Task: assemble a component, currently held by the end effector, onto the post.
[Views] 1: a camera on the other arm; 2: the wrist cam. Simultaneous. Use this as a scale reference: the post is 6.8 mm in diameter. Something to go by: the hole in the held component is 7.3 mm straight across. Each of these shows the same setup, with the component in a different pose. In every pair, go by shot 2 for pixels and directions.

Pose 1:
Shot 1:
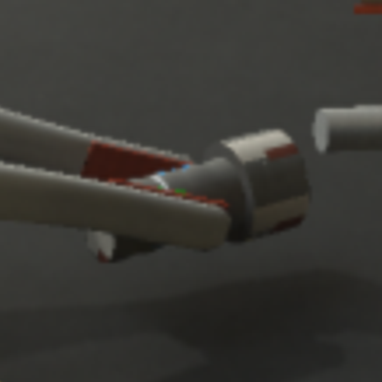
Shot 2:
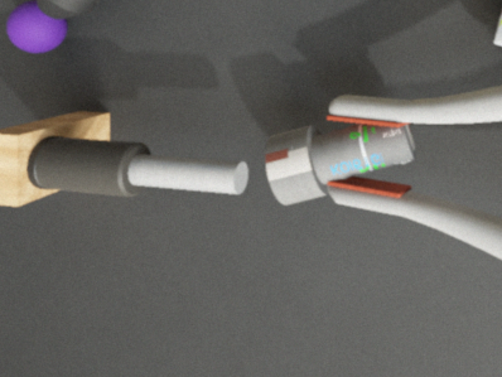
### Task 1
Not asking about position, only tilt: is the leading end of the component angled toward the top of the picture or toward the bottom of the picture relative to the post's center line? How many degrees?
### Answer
17° down
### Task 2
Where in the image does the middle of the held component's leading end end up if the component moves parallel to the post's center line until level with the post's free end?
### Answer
(256, 168)

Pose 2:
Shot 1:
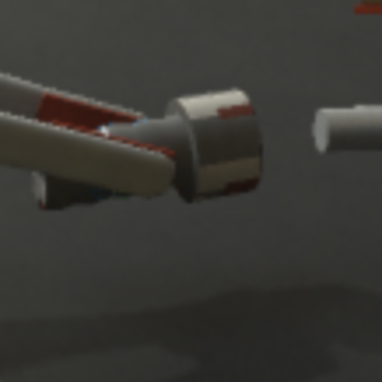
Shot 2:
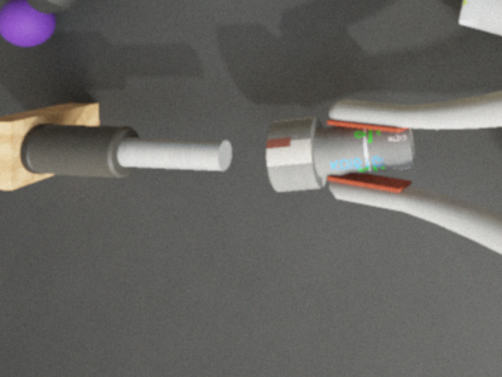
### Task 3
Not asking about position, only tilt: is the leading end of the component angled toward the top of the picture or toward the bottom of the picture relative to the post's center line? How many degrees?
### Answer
7° down
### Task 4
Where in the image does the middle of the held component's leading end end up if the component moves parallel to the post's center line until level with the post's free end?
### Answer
(227, 154)

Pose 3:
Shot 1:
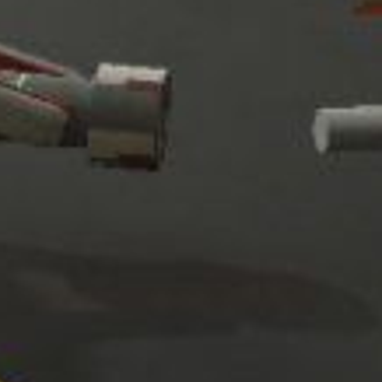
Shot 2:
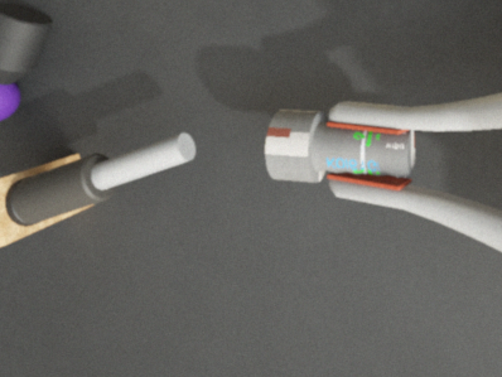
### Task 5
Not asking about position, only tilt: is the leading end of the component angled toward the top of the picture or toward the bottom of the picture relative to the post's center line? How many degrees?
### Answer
20° up
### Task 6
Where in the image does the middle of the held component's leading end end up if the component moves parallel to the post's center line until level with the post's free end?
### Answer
(194, 171)

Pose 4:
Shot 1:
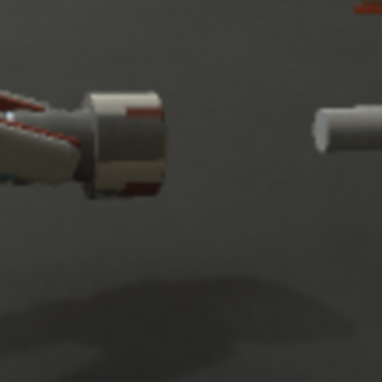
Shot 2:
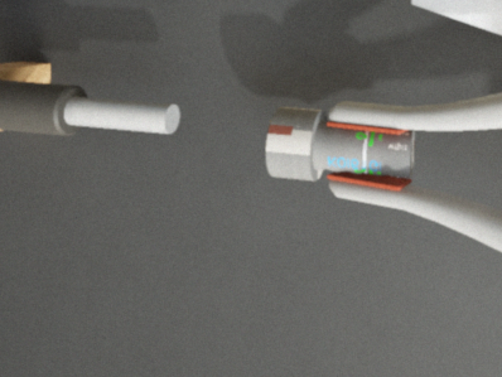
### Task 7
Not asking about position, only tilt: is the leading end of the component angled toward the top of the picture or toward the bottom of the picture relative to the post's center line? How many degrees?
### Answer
0°
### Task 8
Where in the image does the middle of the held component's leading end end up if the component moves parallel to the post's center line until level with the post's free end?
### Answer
(177, 132)

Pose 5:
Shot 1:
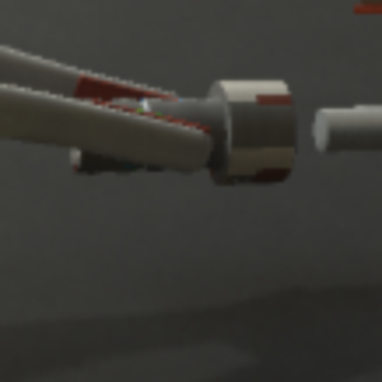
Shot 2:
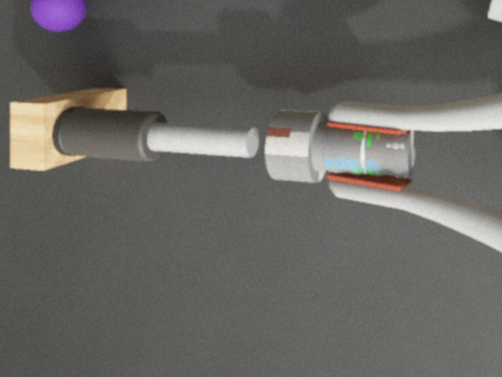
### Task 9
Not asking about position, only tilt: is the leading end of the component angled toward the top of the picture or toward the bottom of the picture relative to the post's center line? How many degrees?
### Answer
0°
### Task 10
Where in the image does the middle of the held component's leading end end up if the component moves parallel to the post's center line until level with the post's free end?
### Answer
(252, 142)

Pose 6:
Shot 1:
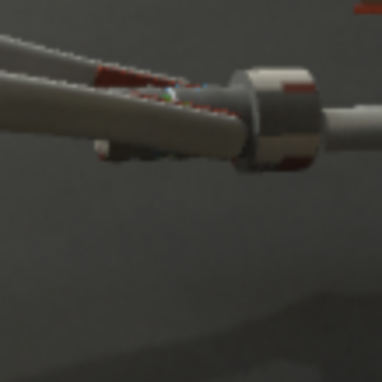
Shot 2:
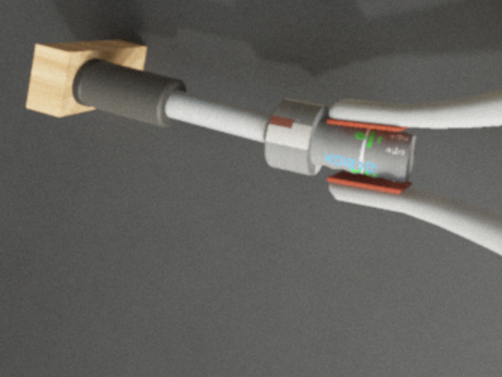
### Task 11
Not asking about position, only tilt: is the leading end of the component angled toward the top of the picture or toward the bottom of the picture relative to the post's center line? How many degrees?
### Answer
3° down
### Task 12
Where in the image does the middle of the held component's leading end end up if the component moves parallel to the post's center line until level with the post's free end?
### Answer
(266, 128)
